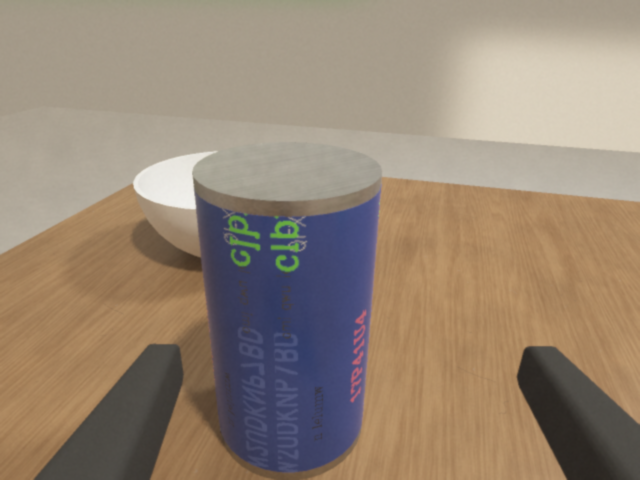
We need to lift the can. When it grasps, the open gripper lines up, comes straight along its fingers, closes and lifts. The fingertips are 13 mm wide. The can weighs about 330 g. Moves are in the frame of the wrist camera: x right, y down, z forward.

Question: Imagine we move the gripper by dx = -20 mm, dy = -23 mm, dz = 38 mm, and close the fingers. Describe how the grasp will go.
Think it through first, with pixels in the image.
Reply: Open fingertips: (155, 259) and (408, 261)
Their height above the table: 100 mm
Way in: clear.
The fingers overlap it by 5 mm from their tips.
They only catch its edge, so the first finger pushes it aside.
Answer: A finger catches its edge, and pushes it aside.

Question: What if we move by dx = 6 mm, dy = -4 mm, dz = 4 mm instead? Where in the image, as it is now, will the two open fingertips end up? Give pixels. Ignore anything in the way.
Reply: (209, 341) and (535, 343)

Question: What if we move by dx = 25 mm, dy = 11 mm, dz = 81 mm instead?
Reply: (300, 337) and (496, 338)

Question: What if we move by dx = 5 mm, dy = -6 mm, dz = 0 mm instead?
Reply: (204, 336) and (542, 338)

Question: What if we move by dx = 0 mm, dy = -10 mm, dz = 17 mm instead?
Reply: (200, 309) and (493, 312)
